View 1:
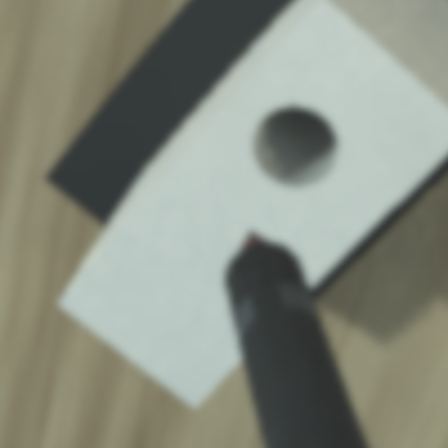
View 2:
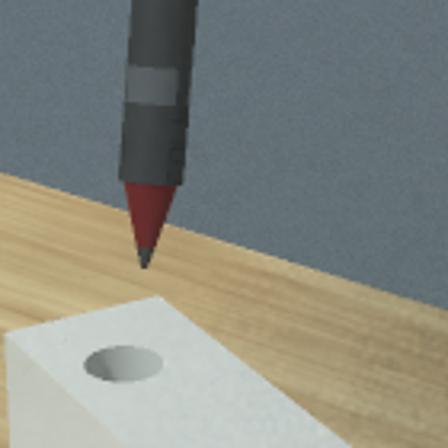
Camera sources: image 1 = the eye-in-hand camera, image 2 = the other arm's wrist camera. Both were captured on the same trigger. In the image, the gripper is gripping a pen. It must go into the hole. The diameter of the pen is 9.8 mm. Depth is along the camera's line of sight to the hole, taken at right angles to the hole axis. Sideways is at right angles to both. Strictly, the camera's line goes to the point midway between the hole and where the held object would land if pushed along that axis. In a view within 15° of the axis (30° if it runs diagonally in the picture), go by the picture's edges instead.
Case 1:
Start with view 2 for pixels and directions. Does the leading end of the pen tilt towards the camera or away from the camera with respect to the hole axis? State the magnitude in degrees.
Towards, 17°
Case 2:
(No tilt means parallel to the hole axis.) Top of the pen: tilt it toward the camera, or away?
Toward
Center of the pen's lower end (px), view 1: (251, 233)
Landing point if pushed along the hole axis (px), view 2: (146, 376)
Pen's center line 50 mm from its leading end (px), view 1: (315, 447)
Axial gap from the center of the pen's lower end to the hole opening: 18.3 mm
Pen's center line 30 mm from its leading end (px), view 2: (159, 67)
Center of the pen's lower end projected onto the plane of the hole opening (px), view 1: (275, 177)
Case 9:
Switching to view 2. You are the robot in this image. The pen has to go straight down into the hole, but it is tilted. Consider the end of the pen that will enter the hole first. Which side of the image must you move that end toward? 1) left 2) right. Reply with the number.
2
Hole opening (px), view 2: (123, 363)
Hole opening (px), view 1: (295, 147)
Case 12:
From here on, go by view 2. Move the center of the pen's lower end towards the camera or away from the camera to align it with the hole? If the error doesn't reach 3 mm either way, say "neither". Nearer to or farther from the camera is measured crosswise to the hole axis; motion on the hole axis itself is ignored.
Away
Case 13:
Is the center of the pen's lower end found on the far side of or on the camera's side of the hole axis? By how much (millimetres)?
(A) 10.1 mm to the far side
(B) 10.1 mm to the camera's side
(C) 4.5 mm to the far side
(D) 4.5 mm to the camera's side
D
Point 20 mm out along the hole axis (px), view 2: (120, 246)
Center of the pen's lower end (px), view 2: (144, 268)
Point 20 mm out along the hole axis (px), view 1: (269, 205)
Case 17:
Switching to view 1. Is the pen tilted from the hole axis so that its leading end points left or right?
Left
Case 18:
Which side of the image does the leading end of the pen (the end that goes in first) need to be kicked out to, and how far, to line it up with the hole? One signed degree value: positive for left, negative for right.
-16°
